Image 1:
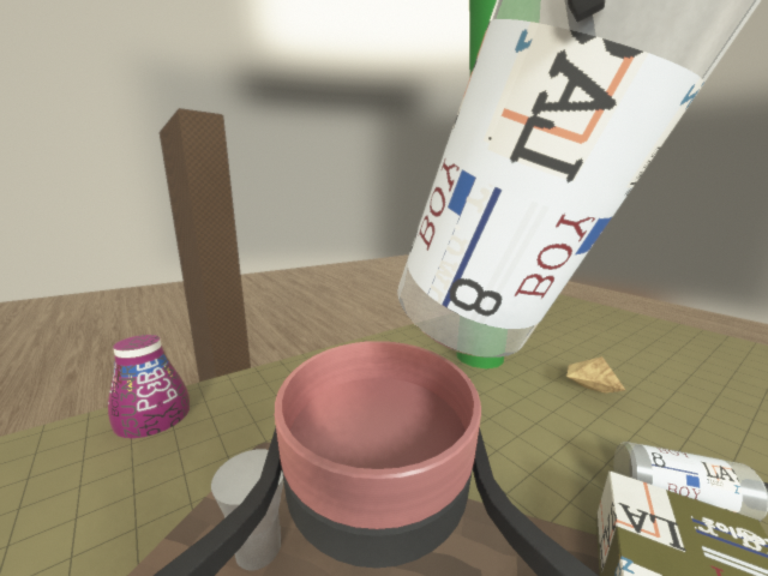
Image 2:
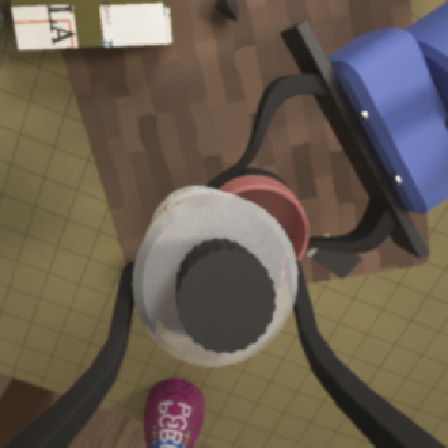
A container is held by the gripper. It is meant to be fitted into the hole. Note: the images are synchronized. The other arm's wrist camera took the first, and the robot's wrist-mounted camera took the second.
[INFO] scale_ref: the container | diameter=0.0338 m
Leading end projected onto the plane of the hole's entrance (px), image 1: (454, 351)
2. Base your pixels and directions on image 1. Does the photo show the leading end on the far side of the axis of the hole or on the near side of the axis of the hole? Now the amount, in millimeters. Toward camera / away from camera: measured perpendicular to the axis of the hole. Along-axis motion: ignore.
19.4 mm to the far side
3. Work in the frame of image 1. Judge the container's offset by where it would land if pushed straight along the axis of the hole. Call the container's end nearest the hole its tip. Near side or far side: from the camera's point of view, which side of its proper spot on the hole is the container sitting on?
Far side
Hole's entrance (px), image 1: (378, 390)
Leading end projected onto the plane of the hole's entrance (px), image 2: (196, 218)
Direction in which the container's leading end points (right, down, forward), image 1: [-0.26, 0.78, 0.57]
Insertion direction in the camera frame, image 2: [-0.06, -0.22, 0.97]
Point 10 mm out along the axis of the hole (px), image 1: (378, 351)
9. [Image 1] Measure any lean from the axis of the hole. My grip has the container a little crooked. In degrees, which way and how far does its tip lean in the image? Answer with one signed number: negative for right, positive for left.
15.5°
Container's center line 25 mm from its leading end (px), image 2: (201, 242)
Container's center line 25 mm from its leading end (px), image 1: (503, 224)
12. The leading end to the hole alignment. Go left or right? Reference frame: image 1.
Left
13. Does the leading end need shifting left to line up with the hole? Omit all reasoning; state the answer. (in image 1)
Yes
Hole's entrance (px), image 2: (256, 236)
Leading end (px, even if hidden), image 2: (196, 230)
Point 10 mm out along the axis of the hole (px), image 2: (260, 248)
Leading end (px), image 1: (458, 313)
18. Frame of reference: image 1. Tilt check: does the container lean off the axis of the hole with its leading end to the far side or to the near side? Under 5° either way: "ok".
Far side
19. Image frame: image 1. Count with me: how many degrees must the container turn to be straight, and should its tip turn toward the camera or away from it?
11.3 degrees, toward the camera.
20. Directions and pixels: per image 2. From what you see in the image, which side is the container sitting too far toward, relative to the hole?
The left
